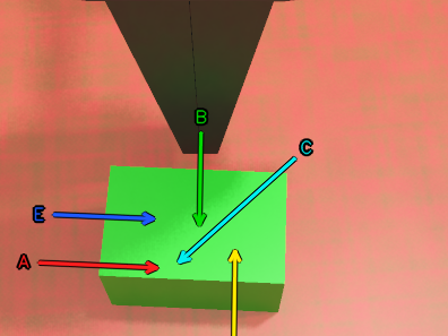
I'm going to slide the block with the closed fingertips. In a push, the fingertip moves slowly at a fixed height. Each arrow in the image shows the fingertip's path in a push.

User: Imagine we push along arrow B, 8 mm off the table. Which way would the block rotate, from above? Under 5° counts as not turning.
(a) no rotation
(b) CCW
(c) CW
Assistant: a

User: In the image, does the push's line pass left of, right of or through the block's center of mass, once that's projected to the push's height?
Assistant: Through it

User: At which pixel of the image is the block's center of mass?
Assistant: [196, 241]

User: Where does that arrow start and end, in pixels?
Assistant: From [201, 132] to [199, 224]
